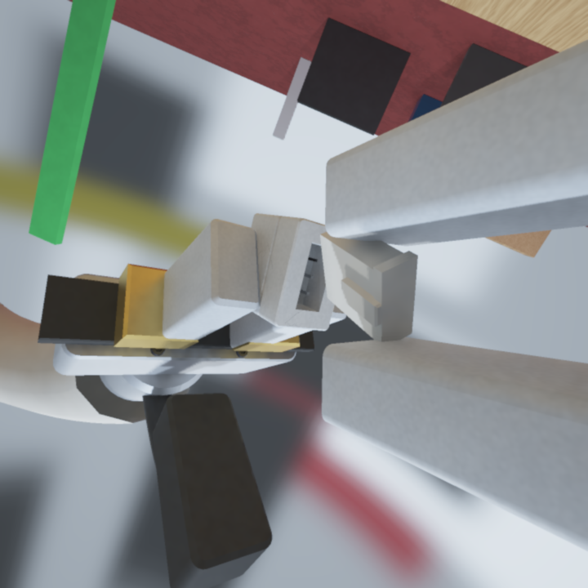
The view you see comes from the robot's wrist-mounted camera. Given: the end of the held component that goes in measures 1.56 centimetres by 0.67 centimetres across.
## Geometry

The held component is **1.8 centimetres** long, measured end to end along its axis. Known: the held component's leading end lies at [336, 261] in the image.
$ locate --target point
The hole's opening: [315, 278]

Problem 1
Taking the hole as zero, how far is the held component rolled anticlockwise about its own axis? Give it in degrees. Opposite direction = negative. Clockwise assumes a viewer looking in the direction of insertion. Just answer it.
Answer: 34
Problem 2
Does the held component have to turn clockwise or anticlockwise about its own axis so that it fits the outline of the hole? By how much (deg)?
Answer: clockwise, 34°
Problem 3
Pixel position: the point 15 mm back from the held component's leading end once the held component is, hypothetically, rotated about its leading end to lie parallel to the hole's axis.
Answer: [392, 275]
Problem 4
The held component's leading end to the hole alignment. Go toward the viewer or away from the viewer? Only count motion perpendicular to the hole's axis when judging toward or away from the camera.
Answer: away
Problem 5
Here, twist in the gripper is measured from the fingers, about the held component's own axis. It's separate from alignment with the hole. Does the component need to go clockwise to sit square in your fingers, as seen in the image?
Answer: Yes
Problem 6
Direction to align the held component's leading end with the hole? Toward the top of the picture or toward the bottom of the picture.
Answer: down
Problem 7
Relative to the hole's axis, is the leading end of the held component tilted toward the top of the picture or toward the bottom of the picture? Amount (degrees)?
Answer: up, 15°
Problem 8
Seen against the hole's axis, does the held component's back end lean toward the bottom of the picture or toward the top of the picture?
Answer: down
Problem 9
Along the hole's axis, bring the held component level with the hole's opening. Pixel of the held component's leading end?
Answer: [306, 254]
